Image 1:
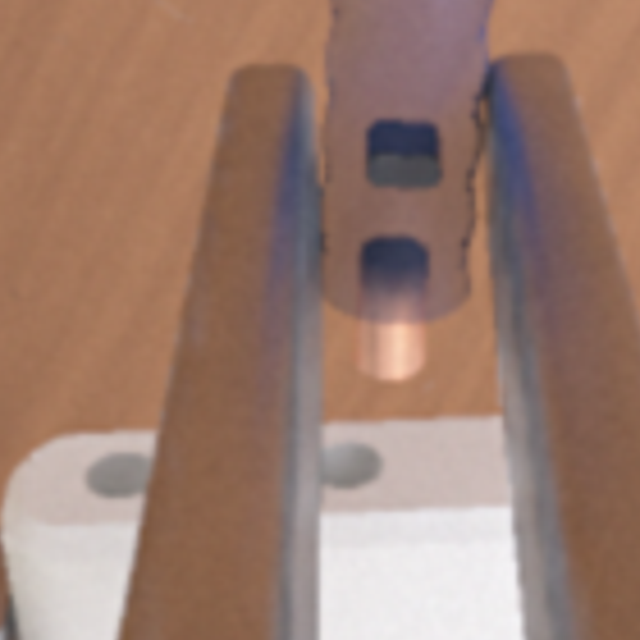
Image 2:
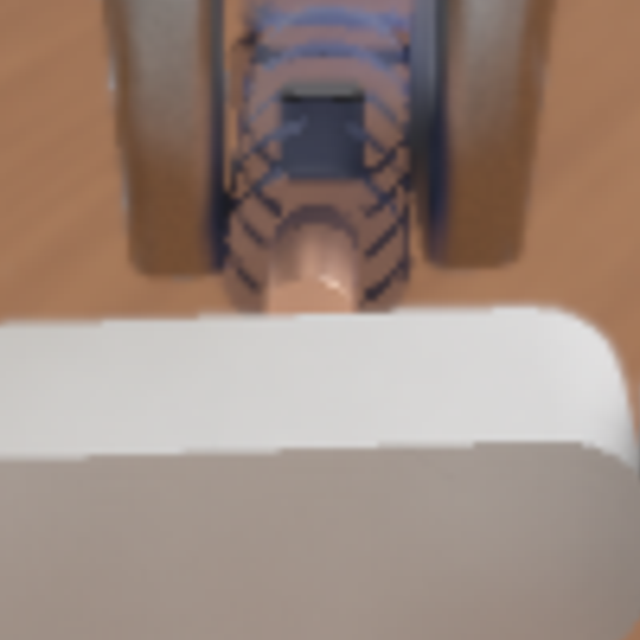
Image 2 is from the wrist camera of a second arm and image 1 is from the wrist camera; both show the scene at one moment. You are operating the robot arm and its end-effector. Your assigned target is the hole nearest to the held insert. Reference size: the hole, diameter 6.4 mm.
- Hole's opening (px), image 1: [347, 465]
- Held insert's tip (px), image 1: [388, 361]
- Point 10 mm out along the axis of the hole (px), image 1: [341, 372]
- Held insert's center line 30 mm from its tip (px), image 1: [408, 36]
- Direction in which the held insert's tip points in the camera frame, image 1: [-0.06, 0.89, 0.45]
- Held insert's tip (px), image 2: [309, 317]
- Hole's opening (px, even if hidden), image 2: [254, 417]
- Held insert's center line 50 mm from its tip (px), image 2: [335, 17]
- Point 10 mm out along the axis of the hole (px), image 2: [248, 330]
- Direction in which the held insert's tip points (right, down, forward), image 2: [-0.08, 0.53, -0.84]
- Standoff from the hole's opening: 11 mm
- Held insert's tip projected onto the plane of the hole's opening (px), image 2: [319, 412]
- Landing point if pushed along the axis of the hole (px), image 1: [393, 464]
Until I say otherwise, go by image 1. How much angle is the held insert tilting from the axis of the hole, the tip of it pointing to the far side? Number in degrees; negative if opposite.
-3.3
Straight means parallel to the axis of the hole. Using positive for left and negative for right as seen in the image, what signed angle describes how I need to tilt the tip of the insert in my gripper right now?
-5.4°
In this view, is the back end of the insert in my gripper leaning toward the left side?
No
